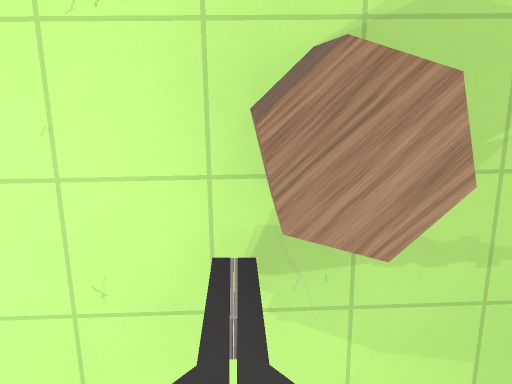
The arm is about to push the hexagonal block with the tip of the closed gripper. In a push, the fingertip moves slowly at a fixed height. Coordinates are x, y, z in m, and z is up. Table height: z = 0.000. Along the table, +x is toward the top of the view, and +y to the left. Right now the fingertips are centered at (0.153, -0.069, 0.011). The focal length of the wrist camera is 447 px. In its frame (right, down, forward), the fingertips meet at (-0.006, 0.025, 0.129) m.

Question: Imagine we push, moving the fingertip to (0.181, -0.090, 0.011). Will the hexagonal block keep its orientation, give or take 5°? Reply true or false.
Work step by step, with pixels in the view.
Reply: The push goes from (234, 279) to (307, 183).
In the view, it goes mostly up.
The center of mass is at (347, 142). Projected to the push's height, it's at (339, 137).
The push's line passes through the center of mass.
Pushing up, through the center of mass, slides it with almost no turn.
Answer: true

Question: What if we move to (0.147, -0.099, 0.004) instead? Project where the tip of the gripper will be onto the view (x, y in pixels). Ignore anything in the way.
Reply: (329, 284)
